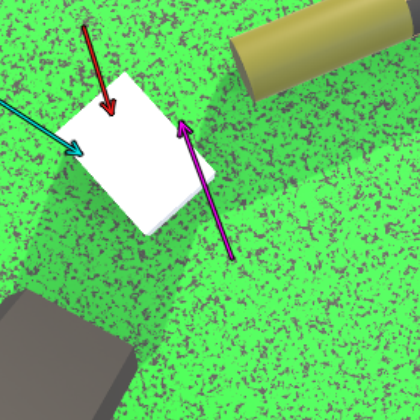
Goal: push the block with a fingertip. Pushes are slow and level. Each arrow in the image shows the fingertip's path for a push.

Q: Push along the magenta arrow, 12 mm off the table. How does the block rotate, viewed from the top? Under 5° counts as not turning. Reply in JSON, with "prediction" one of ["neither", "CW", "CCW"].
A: {"prediction": "CCW"}

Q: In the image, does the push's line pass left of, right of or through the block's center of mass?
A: Right of it

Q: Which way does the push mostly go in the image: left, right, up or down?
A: up
